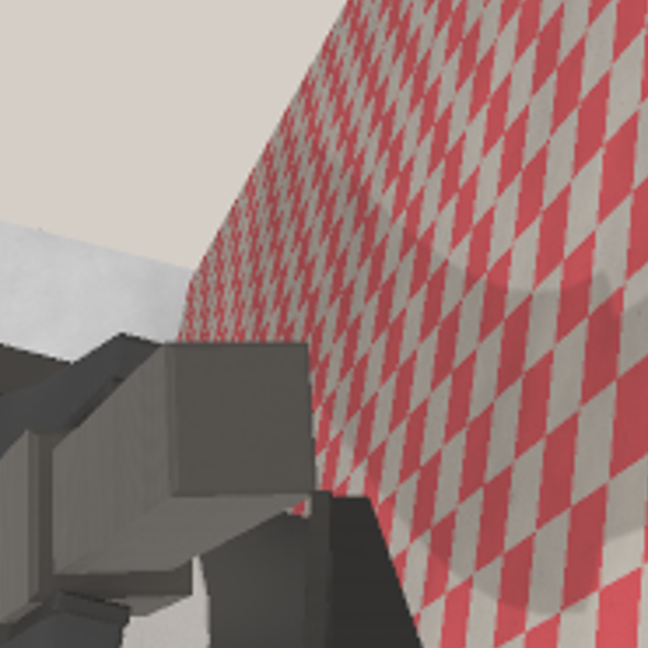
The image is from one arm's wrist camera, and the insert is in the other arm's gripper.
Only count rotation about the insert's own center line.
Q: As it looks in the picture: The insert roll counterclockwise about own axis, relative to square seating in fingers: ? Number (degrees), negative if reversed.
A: 15
